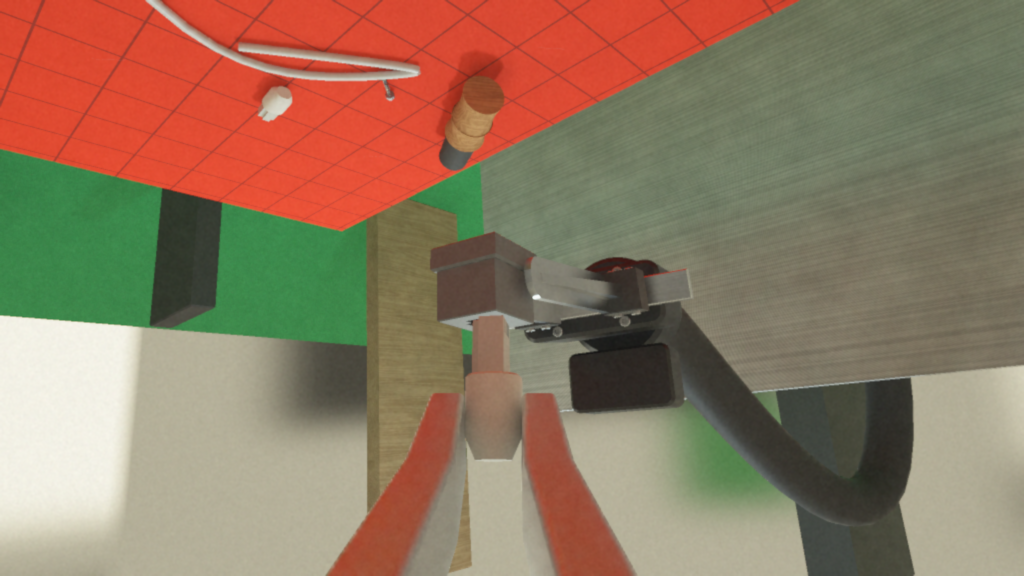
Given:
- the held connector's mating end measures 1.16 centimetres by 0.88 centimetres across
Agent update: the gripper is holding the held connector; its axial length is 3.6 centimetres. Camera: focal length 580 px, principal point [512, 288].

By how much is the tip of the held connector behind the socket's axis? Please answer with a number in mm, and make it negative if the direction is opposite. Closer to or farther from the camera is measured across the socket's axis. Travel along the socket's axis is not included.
-24.0

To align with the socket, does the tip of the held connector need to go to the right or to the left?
Left

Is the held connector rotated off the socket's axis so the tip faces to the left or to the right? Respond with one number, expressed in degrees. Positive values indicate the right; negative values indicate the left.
+2

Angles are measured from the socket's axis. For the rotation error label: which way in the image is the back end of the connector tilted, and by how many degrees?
Left, 2°

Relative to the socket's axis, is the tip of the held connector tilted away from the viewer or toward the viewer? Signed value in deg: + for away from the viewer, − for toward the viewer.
+2

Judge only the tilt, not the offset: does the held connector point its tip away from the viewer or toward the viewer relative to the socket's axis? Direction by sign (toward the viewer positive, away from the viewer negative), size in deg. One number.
-2

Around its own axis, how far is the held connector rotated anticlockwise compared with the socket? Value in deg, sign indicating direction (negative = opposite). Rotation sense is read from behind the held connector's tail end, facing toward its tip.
-24
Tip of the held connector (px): [494, 321]
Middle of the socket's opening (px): [486, 322]
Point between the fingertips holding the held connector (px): [493, 433]
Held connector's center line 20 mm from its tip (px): [494, 395]
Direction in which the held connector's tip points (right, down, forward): [0.00, -0.95, 0.32]
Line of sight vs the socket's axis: 77°
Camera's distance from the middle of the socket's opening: 18.2 cm
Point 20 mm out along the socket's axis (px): [488, 387]
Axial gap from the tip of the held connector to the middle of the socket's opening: 5.3 mm
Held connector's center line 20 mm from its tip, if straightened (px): [496, 396]
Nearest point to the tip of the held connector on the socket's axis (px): [487, 339]
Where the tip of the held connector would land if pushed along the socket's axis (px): [494, 302]
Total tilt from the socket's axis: 3°
